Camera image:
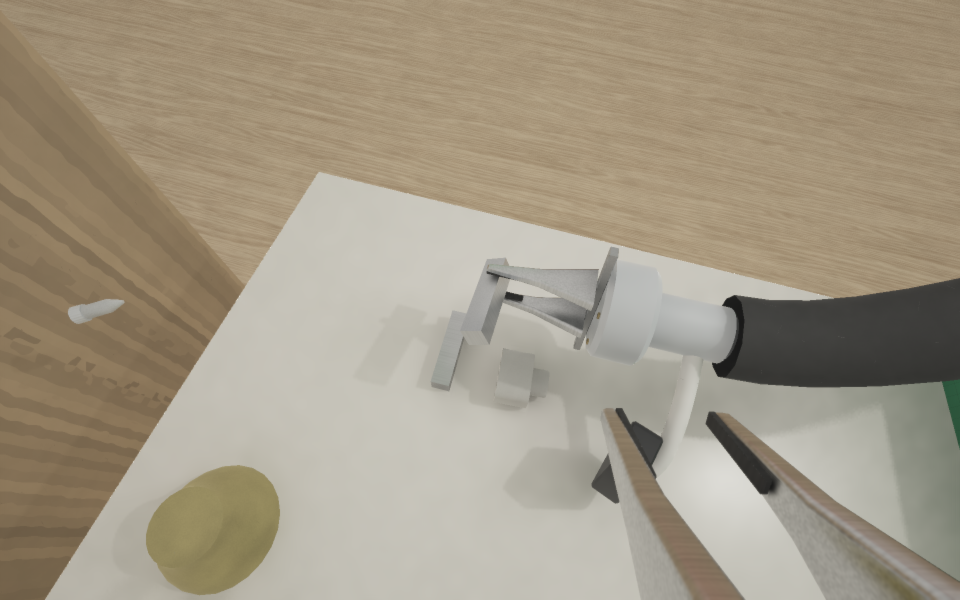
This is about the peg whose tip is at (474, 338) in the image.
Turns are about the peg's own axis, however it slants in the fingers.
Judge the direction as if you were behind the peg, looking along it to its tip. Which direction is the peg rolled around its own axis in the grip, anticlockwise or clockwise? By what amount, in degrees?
24° clockwise
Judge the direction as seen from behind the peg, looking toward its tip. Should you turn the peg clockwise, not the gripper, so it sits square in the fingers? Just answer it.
no
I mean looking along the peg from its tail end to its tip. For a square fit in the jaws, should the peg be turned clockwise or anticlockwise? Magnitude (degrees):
24° anticlockwise
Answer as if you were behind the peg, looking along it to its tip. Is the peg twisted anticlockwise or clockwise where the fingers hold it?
clockwise
